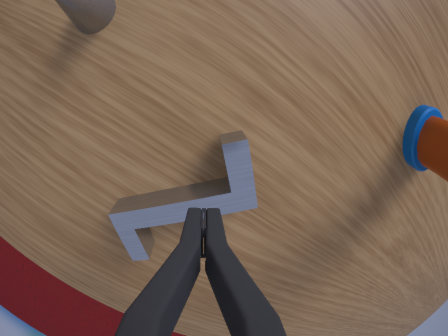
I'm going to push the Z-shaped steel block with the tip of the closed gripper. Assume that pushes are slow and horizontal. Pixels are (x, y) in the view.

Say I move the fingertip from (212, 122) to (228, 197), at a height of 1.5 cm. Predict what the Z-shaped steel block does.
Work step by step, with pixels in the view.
In the view, it goes mostly down.
The center of mass is at (180, 203).
The push's line passes right of the center of mass.
Pushing down, right of the center of mass, turns it clockwise.
Answer: It slides, and turns clockwise by about 30° (seen from above).
